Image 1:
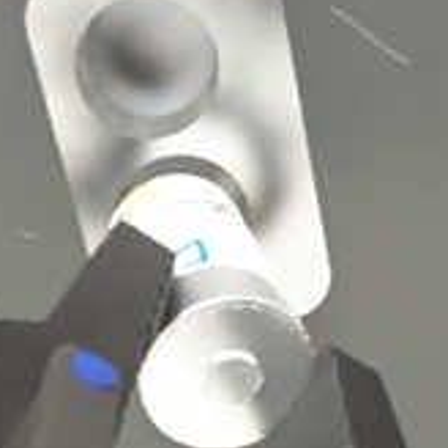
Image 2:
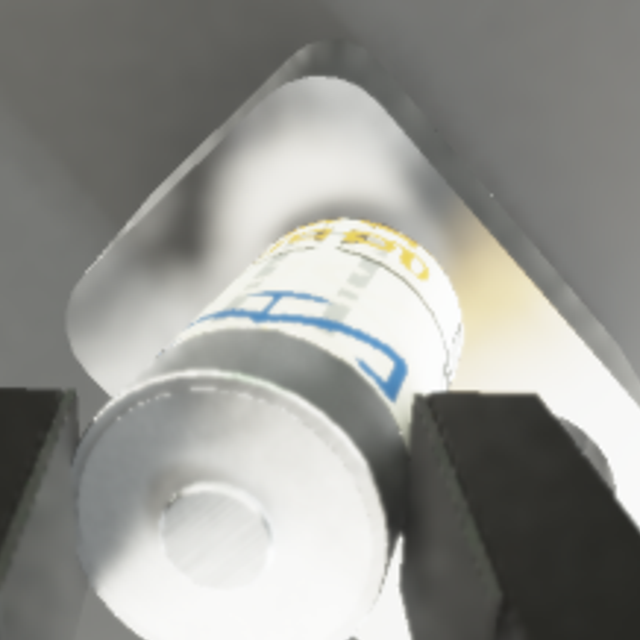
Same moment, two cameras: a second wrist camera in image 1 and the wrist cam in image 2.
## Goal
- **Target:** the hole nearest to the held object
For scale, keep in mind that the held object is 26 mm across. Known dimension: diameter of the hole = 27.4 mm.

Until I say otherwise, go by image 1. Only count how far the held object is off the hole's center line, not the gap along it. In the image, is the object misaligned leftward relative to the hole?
Yes
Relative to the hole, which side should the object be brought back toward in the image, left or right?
Right
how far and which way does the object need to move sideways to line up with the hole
1.5 mm right
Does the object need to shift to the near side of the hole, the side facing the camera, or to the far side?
near
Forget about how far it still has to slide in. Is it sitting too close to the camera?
No
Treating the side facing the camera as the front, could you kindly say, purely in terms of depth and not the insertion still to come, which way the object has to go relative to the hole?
Toward the front
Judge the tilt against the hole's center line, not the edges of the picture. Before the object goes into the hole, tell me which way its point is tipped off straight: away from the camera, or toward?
Toward
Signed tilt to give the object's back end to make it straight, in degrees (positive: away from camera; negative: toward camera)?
-5.0°
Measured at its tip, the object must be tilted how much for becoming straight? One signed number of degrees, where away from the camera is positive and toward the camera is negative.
+5.0°
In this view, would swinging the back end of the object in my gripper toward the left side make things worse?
No
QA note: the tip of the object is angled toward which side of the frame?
Left
